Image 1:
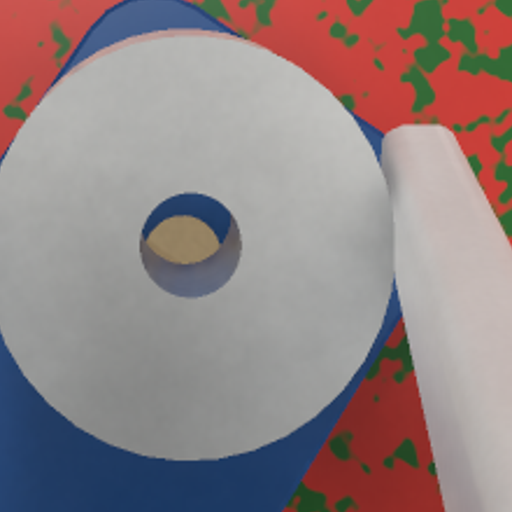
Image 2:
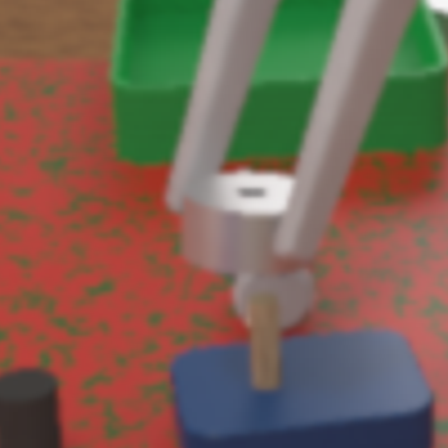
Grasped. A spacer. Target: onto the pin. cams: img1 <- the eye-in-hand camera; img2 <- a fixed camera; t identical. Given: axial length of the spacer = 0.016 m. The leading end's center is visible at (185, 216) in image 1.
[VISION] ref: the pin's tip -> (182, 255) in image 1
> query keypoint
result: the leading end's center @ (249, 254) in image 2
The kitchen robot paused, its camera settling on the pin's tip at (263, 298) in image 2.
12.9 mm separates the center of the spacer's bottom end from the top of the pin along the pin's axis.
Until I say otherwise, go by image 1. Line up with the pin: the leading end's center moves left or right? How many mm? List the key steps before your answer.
Leading end at (185, 216), pin at (182, 255)
Gap along the axis ≈ 12.9 mm
Pushed straight on, it lands at (185, 216)
Its miss has a component of 2.8 px right
Scale that way ≈ 10.48 px/mm
Offset = 2.8 / 10.48 = 0.3 mm
Answer: Left, 0.3 mm
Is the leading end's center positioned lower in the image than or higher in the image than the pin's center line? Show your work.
Leading end at (185, 216), pin at (182, 255)
Gap along the axis ≈ 12.9 mm
Pushed straight on, it lands at (185, 216)
Its miss has a component of 38.9 px up in the image
Scale that way ≈ 10.93 px/mm
Offset = 38.9 / 10.93 = 3.6 mm
Answer: Higher
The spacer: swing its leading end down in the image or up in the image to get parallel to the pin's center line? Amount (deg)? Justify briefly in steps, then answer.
Leading end at (185, 216)
10 mm back along its center line: (188, 234)
If it were straight, that would be at (184, 216)
The difference has a component of 18.0 px down in the image
At about 12.59 px/mm, that's 18.0 / 12.59 = 1.4 mm
Its rear end leans asin(1.4 / 10) = 8° that way, so its leading end points up in the image
Answer: Down, 8°
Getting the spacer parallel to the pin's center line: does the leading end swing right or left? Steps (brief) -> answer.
Leading end at (185, 216)
10 mm back along its center line: (188, 234)
If it were straight, that would be at (184, 216)
The difference has a component of 3.7 px right
At about 12.09 px/mm, that's 3.7 / 12.09 = 0.3 mm
Its rear end leans asin(0.3 / 10) = 2° that way, so its leading end points left
Answer: Right
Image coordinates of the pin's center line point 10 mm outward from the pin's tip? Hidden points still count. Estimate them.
(182, 257)
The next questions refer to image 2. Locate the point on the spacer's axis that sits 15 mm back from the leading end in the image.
(252, 194)
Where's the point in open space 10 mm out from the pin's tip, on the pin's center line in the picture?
(261, 261)
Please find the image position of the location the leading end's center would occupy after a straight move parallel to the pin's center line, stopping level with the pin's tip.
(251, 303)
